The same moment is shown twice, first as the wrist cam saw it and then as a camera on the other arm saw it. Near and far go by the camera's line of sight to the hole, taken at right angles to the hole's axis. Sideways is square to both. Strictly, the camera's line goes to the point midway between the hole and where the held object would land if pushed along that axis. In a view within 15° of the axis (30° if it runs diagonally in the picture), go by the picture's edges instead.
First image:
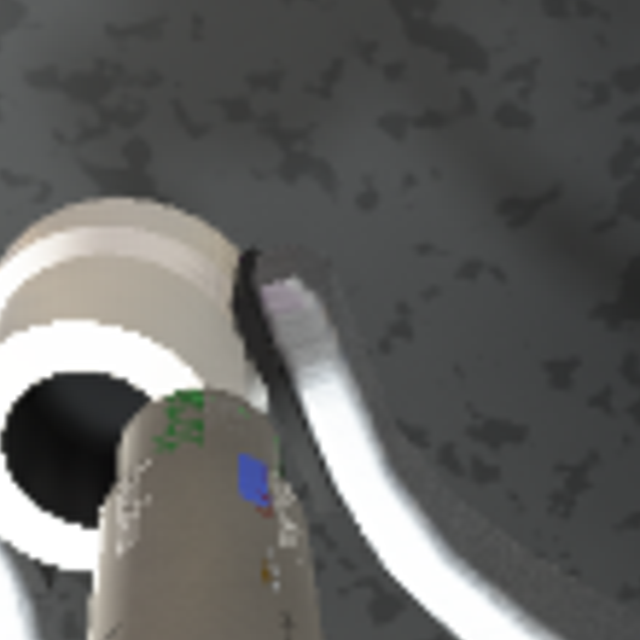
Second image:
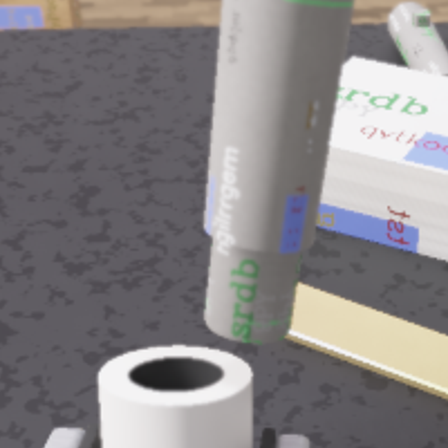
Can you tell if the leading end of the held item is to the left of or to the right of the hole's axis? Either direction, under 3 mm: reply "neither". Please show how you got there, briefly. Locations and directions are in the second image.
Tip at x=247, y=325, hole at x=176, y=373
Gap along the axis ≈ 7.2 mm
Pushed straight in, it lands at x=247, y=376
Its miss has a component of 71.4 px to the right
Scale that way ≈ 7.56 px/mm
Offset = 71.4 / 7.56 = 9.4 mm
So: right
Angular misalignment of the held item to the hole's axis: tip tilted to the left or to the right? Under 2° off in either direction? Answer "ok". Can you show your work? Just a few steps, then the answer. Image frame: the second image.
Tip at x=247, y=325
30 mm back along its center line: x=277, y=94
If it were straight, that would be at x=248, y=89
The difference has a component of 28.3 px to the right
At about 8.47 px/mm, that's 28.3 / 8.47 = 3.3 mm
Its rear end leans asin(3.3 / 30) = 6° that way, so its tip points to the left
So: left
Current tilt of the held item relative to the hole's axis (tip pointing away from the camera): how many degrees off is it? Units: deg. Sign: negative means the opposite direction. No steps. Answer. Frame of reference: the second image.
4
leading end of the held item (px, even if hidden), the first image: x=201, y=457
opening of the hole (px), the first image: x=90, y=450
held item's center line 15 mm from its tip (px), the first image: x=203, y=554
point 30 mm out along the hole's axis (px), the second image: x=169, y=146
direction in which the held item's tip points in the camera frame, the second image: [-0.17, 0.88, 0.45]
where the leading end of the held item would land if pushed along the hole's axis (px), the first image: x=213, y=415
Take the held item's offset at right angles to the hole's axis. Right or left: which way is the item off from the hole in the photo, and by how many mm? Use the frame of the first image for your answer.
Right, 7.5 mm
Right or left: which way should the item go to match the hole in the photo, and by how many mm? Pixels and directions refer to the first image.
Left, 7.5 mm
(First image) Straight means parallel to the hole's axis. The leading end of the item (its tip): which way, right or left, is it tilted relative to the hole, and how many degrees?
Left, 7°
